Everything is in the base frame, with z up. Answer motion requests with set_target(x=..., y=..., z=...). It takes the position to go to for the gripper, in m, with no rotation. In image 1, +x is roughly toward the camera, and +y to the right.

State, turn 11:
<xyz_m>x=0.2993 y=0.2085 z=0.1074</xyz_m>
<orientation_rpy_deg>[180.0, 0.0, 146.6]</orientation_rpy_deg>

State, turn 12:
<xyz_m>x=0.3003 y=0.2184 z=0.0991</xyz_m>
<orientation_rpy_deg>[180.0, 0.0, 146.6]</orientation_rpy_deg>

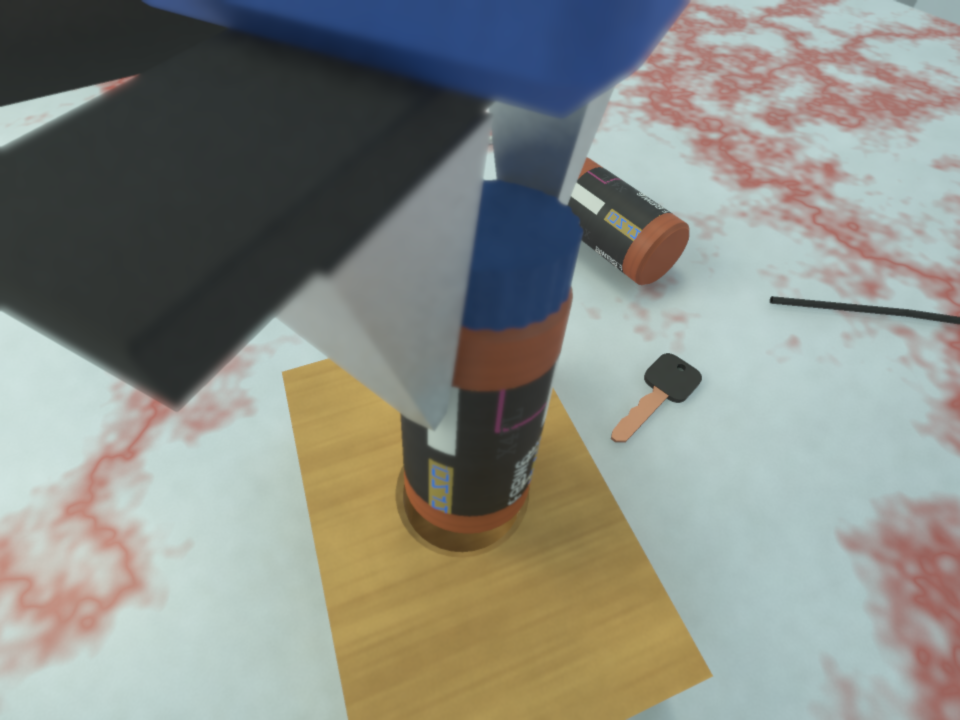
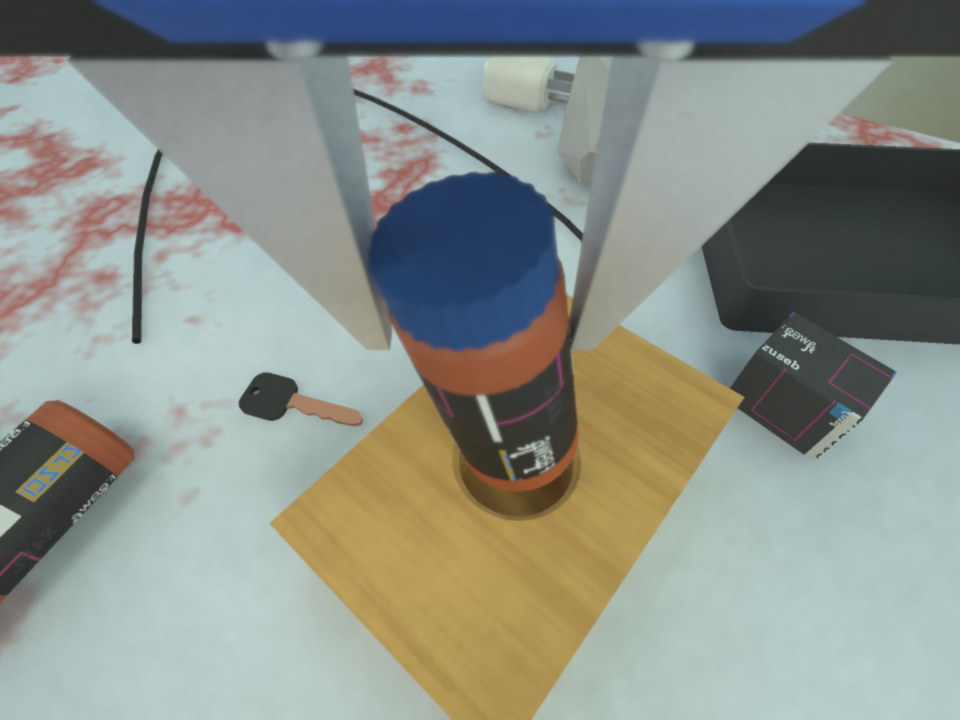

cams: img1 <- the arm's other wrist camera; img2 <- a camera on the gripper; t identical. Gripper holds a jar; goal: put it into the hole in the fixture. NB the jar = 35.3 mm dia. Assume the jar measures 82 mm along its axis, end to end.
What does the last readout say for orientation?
[180.0, 0.0, 146.6]

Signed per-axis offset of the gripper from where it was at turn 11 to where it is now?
x=0.0010 y=0.0099 z=-0.0083
